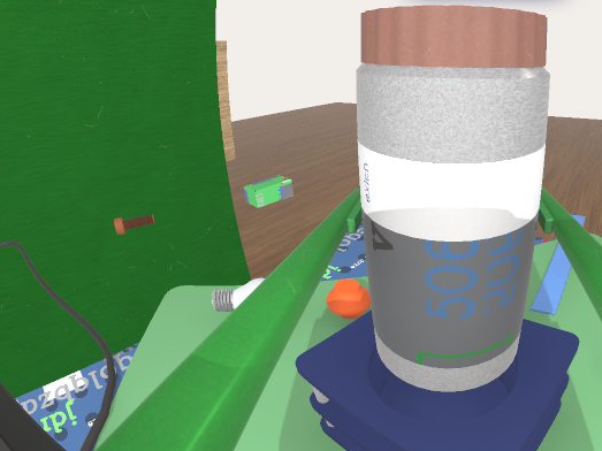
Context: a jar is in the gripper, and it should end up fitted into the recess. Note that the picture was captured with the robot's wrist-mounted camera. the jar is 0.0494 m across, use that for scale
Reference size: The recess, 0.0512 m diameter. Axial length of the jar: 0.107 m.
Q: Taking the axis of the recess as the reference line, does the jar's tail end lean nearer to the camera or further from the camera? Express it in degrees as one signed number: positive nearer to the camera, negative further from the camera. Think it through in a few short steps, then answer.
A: If it were straight, the jar would be seen about 45° from end-on
It's seen about 43° from end-on
Its tail end leans 45 - 43 = 2° nearer to the camera, so its bottom points further from the camera
Answer: +2
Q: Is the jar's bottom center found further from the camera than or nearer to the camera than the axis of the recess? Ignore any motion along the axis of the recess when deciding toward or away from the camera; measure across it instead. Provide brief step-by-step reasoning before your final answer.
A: Bottom at [447, 341], recess at [442, 363]
Gap along the axis ≈ 3.9 mm
Pushed straight in, it lands at [447, 348]
Its miss has a component of 15.7 px further from the camera
Scale that way ≈ 1.96 px/mm
Offset = 15.7 / 1.96 = 8.0 mm
Answer: further
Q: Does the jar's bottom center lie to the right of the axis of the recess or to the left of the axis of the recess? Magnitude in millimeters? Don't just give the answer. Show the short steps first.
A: Bottom at [447, 341], recess at [442, 363]
Gap along the axis ≈ 3.9 mm
Pushed straight in, it lands at [447, 348]
Its miss has a component of 4.6 px to the right
Scale that way ≈ 2.88 px/mm
Offset = 4.6 / 2.88 = 1.6 mm
Answer: right, 1.6 mm
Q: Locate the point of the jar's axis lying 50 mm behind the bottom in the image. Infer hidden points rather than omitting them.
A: [449, 220]
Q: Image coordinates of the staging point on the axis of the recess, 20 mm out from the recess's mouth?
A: [441, 323]
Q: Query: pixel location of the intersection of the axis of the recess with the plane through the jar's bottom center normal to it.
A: [442, 356]
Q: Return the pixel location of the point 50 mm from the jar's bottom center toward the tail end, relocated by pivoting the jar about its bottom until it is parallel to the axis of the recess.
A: [444, 218]
